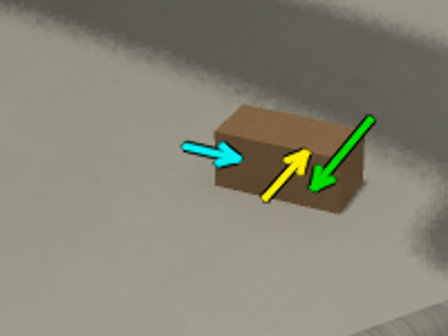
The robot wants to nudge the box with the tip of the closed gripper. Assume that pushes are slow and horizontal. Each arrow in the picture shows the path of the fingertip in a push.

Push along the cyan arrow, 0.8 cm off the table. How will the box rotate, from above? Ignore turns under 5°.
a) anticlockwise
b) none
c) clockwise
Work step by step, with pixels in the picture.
The push goes from (185, 146) to (237, 158).
In the picture, it goes mostly right.
The center of mass is at (289, 157). Projected to the push's height, it's at (289, 169).
The push's line passes through the center of mass.
Pushing right, through the center of mass, slides it with almost no turn.
Answer: b
